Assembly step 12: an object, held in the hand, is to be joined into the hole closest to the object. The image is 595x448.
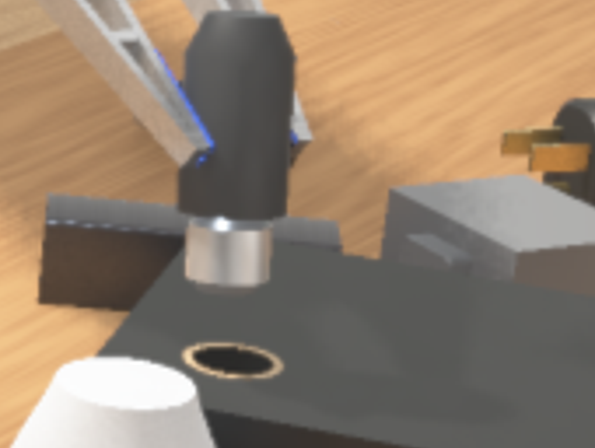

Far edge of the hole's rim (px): (234, 346)
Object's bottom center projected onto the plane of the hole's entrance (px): (216, 372)
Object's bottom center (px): (226, 289)
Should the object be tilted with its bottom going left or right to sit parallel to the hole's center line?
Left
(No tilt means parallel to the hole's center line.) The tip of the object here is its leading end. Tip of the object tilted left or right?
Right
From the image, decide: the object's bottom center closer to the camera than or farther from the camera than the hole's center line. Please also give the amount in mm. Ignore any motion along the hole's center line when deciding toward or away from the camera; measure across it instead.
7.1 mm closer
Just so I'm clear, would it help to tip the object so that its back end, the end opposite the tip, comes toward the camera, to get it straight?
Yes
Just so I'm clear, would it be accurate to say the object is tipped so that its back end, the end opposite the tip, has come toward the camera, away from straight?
No
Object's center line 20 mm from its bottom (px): (233, 177)
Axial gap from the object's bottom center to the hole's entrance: 15.6 mm
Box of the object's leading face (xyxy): [197, 284, 255, 295]
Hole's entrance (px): (233, 360)
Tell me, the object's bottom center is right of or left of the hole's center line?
Left
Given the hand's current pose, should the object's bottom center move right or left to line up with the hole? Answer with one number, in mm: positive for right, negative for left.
+2.8
